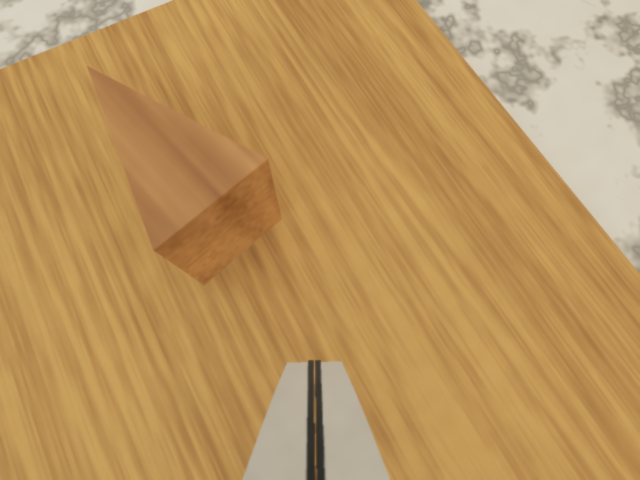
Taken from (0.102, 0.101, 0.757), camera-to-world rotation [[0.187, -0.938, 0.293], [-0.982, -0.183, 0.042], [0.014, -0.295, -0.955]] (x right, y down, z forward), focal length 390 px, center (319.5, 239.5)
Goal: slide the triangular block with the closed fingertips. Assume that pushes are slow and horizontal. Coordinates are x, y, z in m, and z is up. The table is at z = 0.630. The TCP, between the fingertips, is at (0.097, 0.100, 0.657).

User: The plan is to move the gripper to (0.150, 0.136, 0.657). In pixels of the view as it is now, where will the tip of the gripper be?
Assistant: (225, 164)

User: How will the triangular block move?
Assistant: It slides, and turns counterclockwise by about 30° (seen from above).
